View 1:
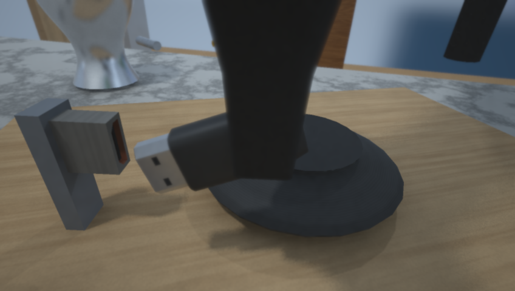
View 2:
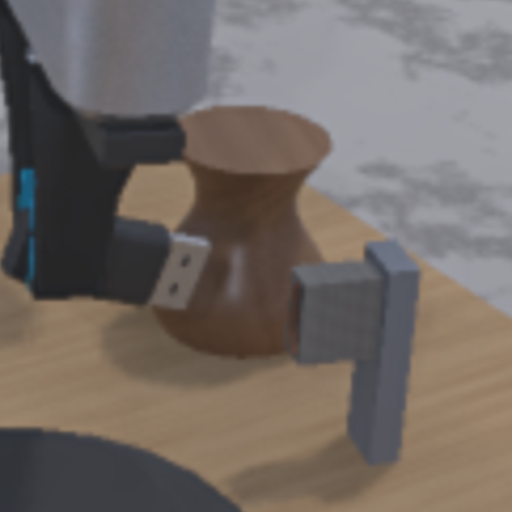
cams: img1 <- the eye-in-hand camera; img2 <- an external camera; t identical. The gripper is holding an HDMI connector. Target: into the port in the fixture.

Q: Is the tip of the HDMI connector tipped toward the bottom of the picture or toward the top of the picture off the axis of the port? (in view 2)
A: down
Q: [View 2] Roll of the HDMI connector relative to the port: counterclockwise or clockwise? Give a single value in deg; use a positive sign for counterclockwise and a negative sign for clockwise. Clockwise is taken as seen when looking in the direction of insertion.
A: -2
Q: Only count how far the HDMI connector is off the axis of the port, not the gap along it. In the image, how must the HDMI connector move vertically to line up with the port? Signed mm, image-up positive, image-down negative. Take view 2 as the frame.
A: -10.2 mm
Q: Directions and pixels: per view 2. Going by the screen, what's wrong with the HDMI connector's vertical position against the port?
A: It's high
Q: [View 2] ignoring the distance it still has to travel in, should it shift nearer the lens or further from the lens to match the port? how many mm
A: nearer the lens, 12.7 mm
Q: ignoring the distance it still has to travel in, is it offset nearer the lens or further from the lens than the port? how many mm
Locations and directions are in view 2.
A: further from the lens, 12.7 mm
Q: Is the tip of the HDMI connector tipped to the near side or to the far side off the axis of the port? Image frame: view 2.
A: far side
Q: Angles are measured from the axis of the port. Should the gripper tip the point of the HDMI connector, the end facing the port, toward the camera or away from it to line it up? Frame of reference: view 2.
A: Toward the camera
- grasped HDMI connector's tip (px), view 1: x=147, y=171
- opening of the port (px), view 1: x=119, y=143
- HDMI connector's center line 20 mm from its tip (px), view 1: x=226, y=148
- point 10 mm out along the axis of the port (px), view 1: x=152, y=145
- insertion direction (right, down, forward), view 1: [-1.00, -0.05, 0.00]
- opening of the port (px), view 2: x=295, y=316
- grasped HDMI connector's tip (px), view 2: x=194, y=272
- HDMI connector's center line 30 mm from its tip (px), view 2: x=55, y=248
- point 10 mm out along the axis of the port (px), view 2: x=244, y=322
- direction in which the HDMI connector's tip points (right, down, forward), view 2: [0.84, 0.17, 0.51]
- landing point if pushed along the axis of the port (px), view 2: x=267, y=265
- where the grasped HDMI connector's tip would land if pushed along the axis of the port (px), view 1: x=86, y=168
